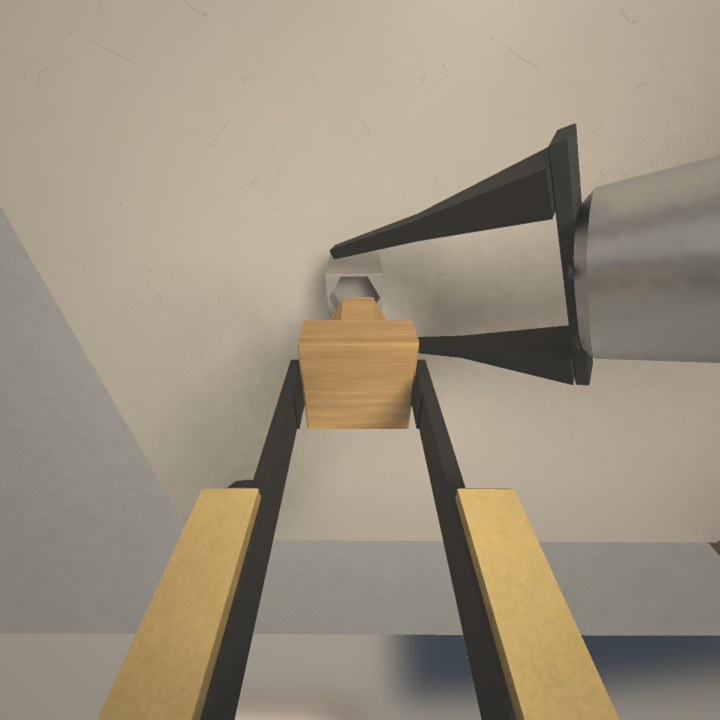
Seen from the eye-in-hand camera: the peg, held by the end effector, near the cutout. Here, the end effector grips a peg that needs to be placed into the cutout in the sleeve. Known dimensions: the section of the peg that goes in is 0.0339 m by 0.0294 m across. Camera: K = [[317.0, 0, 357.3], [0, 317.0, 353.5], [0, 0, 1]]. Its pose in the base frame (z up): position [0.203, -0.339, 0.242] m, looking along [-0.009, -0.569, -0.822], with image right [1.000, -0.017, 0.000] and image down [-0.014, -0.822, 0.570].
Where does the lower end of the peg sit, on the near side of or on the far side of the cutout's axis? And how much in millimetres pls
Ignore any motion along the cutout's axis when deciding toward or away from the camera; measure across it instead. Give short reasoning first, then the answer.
Tip at [358, 318], cutout at [354, 297]
Gap along the axis ≈ 26.1 mm
Pushed straight in, it lands at [358, 300]
Its miss has a component of 2.2 px to the far side
Scale that way ≈ 1.37 px/mm
Offset = 2.2 / 1.37 = 1.6 mm
=> Far side, 1.6 mm

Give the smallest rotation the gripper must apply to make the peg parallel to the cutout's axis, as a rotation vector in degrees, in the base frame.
[1, 0, 0]

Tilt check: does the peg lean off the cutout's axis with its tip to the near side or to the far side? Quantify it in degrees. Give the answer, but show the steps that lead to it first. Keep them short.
If it were straight, the peg would be seen about 28° from end-on
It's seen about 27° from end-on
Its back end leans 28 - 27 = 1° to the near side, so its tip points to the far side
=> Far side, 1 deg

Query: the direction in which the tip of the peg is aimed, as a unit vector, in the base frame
[0.00, -0.03, -1.00]

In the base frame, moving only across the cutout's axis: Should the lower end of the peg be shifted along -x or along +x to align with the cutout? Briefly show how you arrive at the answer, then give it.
Move right ≈ -2.3 mm, along [1.00, -0.03, 0.00]
Move to the far side ≈ -1.6 mm, along [-0.03, -1.00, 0.00]
x: -2.3 × 1.0 + -1.6 × -0.03 = -2.3 mm
=> -x

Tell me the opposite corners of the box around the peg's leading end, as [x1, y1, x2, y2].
[333, 297, 382, 338]

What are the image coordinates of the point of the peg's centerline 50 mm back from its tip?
[358, 366]

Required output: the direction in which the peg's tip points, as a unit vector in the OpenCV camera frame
[0.00, -0.55, 0.84]
